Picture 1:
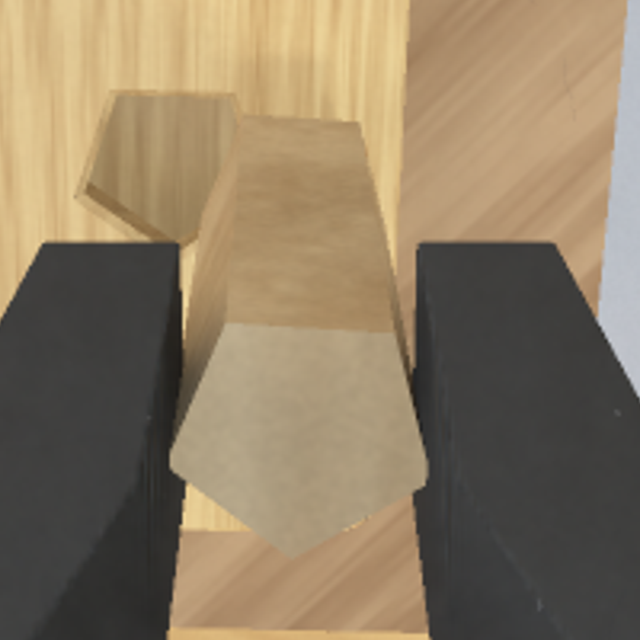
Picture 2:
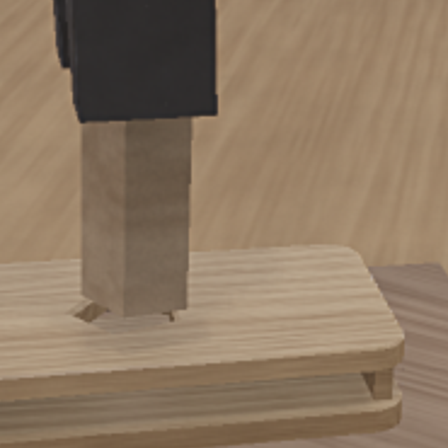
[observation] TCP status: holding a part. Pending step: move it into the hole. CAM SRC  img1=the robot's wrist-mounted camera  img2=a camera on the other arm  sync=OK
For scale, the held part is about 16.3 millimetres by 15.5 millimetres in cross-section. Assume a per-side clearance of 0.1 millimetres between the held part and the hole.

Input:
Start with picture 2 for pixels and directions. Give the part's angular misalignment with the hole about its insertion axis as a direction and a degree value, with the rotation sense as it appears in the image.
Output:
clockwise 3 deg
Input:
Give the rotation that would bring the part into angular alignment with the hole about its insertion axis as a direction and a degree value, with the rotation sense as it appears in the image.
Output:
anticlockwise 3 deg
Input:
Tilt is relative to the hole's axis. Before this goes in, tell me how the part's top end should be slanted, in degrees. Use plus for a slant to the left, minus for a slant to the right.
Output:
+3°
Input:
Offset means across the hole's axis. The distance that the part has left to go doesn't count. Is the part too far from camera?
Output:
No
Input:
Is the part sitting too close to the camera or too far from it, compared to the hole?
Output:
Too close
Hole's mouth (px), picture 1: (172,171)
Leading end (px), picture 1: (295,193)
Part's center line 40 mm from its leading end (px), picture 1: (300,395)
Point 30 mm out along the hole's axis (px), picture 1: (142,315)
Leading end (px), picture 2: (138,295)
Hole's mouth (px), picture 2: (127,308)
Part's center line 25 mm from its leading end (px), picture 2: (140,138)
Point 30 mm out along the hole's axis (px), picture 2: (117,128)
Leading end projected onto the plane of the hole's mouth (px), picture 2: (140,338)
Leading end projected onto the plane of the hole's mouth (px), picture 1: (295,164)
